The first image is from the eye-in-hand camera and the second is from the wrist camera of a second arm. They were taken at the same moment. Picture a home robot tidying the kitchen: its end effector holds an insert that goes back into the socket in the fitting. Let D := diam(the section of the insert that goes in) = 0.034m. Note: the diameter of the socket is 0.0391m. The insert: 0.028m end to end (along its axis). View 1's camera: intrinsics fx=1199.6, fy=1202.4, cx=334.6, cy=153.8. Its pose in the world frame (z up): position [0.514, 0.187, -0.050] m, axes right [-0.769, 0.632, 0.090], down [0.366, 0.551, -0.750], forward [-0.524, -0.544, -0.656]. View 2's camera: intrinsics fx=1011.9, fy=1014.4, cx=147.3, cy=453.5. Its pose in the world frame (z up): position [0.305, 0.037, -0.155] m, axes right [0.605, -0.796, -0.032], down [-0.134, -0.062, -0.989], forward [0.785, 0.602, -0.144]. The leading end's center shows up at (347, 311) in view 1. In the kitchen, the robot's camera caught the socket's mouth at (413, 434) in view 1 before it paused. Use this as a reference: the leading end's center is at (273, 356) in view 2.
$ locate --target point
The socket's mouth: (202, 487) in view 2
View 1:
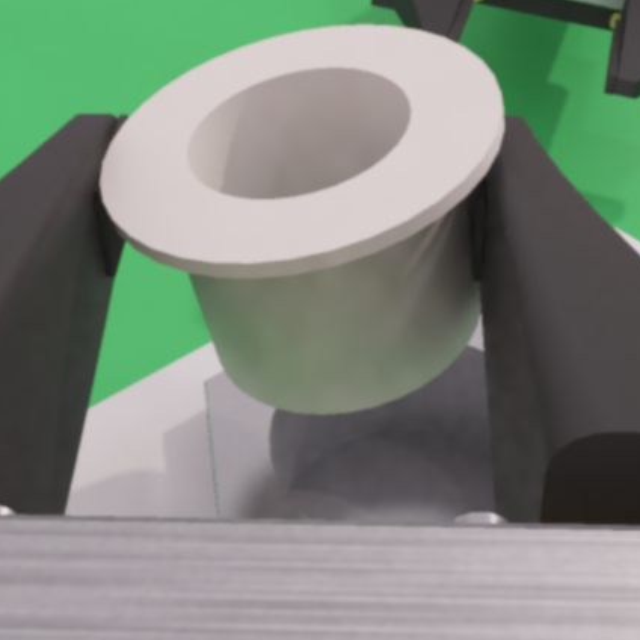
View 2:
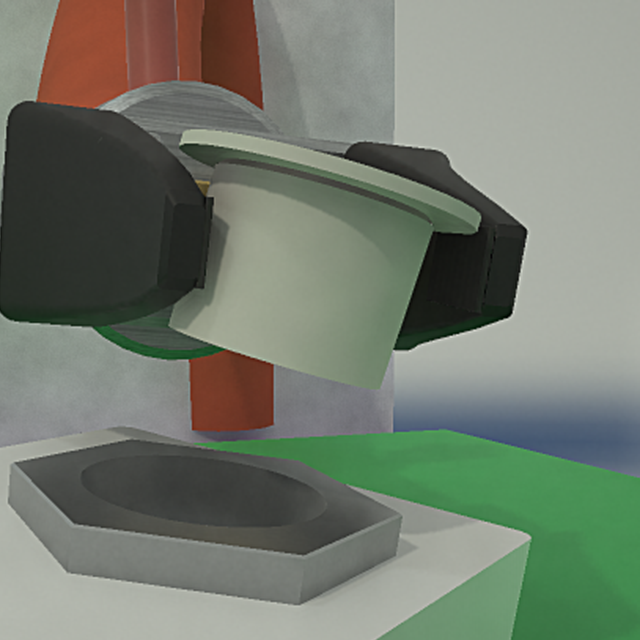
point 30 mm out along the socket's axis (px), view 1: (418, 260)
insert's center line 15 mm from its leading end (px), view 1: (321, 218)
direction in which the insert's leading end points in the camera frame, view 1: [0.20, 0.81, 0.55]
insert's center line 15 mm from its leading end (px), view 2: (302, 261)
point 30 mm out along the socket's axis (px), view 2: (225, 297)
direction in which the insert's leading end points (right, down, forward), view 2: [-0.28, 0.94, 0.18]
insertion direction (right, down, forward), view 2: [-0.10, 0.97, 0.24]
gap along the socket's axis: 21.6 mm
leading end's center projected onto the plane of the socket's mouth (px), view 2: (255, 489)
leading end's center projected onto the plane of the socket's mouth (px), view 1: (348, 432)
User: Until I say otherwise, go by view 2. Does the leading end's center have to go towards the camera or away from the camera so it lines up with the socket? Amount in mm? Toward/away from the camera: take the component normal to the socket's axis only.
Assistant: 2.5 mm towards
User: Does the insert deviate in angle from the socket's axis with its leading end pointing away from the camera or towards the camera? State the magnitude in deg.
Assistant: 4 deg towards
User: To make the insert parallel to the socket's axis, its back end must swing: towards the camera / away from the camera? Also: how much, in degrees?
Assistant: 4 deg towards
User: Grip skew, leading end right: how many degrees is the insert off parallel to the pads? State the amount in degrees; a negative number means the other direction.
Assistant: -11
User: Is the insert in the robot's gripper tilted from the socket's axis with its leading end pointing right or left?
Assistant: left
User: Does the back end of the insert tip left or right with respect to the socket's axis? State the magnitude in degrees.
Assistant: 10 deg right
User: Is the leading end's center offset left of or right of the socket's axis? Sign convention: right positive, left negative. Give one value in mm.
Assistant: 8.4
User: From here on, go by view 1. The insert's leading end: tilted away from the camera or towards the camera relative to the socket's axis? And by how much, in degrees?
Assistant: 1 deg away
